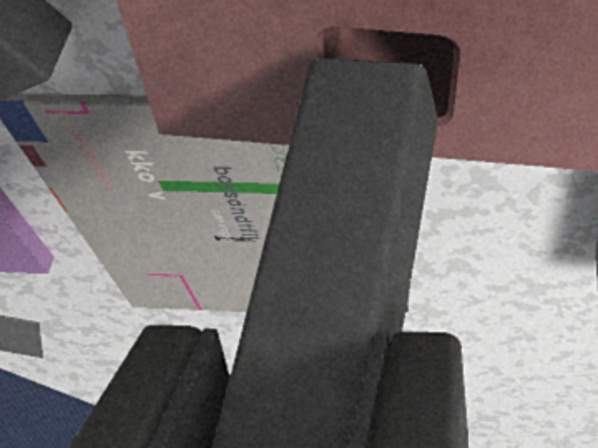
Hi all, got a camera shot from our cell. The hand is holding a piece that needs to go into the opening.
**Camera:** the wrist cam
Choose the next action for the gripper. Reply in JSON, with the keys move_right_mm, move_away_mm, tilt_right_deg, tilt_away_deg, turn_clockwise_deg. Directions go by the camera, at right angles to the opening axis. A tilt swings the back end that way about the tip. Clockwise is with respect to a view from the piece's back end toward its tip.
{"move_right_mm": 1.5, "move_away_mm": -0.3, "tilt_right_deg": 3, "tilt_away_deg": -10, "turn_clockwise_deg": 9}
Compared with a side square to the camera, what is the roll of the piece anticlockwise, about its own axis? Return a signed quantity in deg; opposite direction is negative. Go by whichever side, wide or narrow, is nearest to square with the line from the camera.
16
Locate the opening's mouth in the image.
[387, 79]
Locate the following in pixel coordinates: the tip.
[376, 90]
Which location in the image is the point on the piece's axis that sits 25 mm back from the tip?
[347, 231]
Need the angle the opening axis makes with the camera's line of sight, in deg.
49
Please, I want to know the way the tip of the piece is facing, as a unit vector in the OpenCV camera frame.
[0.16, -0.87, 0.46]
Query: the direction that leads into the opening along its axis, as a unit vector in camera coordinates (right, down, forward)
[0.08, -0.79, 0.61]
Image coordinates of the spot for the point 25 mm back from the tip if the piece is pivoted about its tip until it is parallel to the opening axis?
[359, 219]
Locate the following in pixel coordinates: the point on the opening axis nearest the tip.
[386, 90]
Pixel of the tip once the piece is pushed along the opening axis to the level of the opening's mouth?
[378, 80]
